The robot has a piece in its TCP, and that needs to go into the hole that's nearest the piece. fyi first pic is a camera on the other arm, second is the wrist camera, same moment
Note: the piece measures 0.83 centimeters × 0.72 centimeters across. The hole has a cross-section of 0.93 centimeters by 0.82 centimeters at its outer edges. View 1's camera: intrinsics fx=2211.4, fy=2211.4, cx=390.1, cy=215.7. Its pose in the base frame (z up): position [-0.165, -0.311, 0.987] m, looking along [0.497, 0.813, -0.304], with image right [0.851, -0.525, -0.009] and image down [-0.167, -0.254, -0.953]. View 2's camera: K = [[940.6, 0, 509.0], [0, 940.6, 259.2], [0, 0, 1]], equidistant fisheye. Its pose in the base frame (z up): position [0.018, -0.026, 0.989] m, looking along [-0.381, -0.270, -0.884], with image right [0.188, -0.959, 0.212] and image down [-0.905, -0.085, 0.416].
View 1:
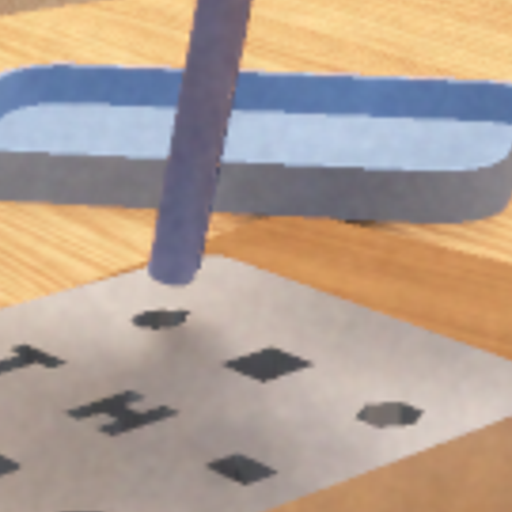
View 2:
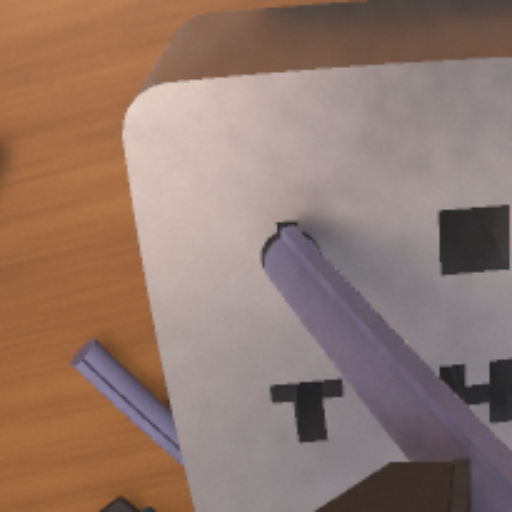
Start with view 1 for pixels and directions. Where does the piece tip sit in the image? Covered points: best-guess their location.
(171, 272)

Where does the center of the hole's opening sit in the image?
(158, 319)

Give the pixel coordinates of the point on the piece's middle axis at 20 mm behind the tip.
(193, 156)

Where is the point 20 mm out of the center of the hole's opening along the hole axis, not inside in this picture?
(153, 190)

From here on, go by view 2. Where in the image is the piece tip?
(291, 261)

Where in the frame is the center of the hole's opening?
(290, 257)

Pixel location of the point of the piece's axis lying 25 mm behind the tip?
(363, 347)

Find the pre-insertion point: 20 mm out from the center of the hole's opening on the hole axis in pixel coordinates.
(291, 329)

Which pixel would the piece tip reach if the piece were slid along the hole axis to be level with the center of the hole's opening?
(291, 240)

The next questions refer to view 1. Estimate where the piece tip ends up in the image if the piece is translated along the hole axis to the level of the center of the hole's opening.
(173, 315)

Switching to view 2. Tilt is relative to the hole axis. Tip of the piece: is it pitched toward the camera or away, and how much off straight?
Away, 2.5°

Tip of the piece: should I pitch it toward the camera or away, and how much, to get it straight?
Toward, 2.5°

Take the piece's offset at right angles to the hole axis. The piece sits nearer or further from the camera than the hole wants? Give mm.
Nearer, 2.5 mm.

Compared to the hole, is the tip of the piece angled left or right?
Left.

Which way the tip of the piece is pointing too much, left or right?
It points too much to the left.

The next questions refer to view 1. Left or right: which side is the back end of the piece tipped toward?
Right

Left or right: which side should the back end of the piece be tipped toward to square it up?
Left

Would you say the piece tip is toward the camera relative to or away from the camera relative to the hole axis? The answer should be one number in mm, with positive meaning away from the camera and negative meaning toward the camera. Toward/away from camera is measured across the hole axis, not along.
1.3

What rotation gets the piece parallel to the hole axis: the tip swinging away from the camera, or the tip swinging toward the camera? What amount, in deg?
Toward, 13.8°

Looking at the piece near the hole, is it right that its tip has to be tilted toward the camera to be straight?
Yes
